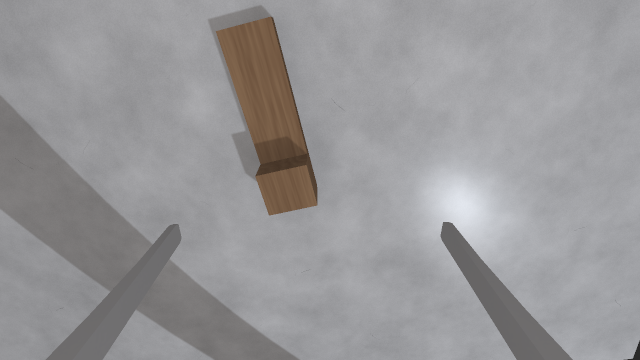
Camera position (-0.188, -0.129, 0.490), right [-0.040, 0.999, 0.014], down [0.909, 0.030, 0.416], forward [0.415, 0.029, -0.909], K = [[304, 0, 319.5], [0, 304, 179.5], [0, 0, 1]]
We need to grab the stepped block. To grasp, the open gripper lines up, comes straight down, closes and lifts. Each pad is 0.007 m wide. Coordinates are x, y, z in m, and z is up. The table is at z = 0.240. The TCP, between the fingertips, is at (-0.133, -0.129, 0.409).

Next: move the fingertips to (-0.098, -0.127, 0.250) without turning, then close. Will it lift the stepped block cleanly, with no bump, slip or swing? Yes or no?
No
